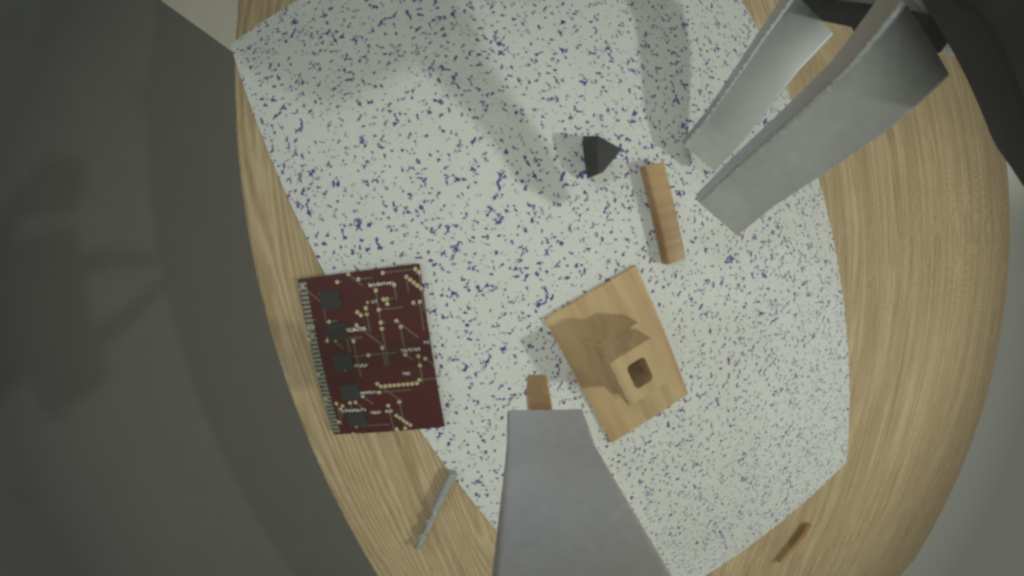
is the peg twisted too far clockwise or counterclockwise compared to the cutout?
clockwise
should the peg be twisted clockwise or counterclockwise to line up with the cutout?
counterclockwise
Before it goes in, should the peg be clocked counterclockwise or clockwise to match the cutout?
counterclockwise
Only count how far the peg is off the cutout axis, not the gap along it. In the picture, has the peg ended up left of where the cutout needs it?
Yes
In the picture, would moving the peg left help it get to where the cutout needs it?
No
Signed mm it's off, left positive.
43 mm
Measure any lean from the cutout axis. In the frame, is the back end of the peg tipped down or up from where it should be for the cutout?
down
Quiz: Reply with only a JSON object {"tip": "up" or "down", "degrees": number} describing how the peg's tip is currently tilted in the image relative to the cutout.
{"tip": "up", "degrees": 6}
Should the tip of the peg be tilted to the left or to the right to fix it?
The tip should be tilted to the left.
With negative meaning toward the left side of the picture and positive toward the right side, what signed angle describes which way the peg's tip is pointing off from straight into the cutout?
+7°
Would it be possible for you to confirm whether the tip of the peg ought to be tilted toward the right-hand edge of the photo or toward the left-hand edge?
It ought to be tilted toward the left-hand edge.
